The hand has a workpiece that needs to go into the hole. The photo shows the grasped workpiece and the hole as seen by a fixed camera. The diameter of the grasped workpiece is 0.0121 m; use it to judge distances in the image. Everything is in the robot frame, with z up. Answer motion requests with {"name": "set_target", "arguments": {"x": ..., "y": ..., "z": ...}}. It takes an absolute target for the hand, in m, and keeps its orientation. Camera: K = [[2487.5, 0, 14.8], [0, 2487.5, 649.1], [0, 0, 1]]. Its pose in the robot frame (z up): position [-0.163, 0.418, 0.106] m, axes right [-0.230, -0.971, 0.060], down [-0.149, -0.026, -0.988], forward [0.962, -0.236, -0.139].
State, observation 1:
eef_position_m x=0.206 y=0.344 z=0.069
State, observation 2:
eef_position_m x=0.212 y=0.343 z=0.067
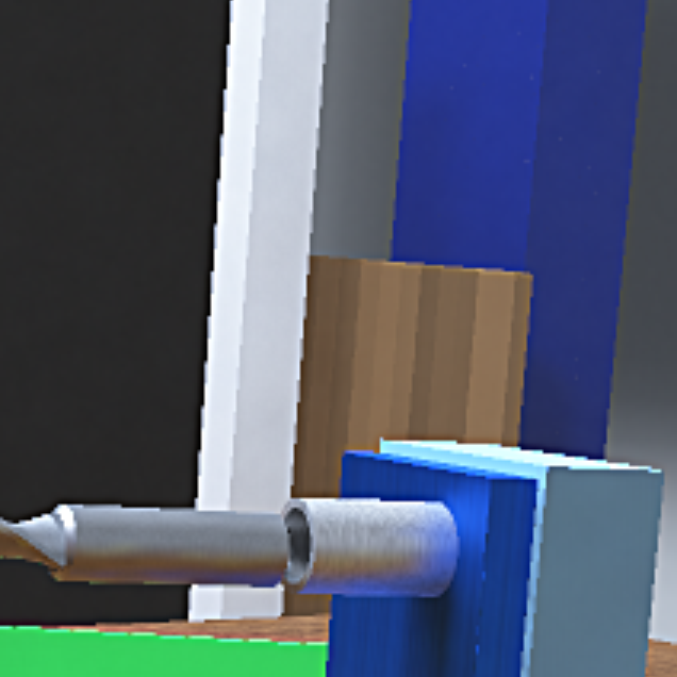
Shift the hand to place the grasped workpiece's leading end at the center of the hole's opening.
{"name": "set_target", "arguments": {"x": 0.211, "y": 0.341, "z": 0.068}}
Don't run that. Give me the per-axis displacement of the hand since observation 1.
x=0.006 y=-0.001 z=-0.002
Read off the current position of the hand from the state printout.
x=0.212 y=0.343 z=0.067
